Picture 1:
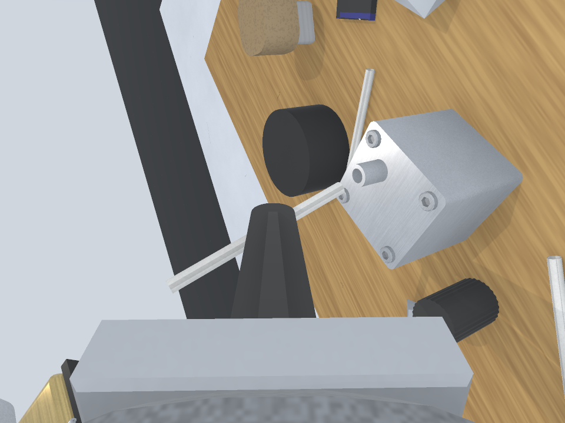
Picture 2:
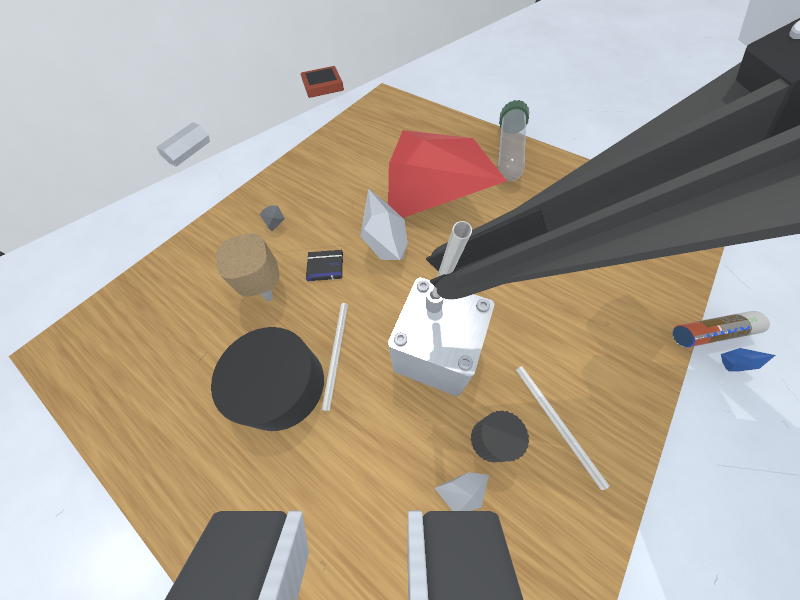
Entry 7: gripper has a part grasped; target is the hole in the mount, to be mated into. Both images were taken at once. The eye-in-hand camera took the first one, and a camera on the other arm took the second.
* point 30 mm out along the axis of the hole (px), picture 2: [440, 258]

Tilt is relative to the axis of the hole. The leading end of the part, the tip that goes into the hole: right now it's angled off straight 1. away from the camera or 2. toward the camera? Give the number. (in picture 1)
2

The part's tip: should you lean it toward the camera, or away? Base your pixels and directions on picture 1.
away
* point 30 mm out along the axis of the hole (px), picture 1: [290, 191]

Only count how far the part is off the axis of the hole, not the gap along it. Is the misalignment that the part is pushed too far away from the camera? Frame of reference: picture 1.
Yes

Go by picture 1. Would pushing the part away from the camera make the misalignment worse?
Yes

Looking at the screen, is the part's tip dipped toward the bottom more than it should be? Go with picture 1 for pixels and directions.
No
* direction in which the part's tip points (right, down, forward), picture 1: [0.83, -0.47, 0.31]
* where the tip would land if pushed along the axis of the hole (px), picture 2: [436, 300]
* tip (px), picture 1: [340, 187]
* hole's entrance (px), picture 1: [357, 175]
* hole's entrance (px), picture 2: [435, 294]
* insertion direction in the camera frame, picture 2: [0.03, 0.48, 0.88]
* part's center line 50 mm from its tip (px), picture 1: [224, 254]
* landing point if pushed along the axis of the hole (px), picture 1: [356, 183]
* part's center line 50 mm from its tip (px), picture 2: [451, 257]
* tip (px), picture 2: [437, 292]
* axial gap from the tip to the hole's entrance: 7.7 mm

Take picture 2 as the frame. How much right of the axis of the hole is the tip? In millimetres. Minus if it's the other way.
+0.7

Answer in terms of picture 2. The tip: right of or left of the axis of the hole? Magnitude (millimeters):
right, 0.7 mm
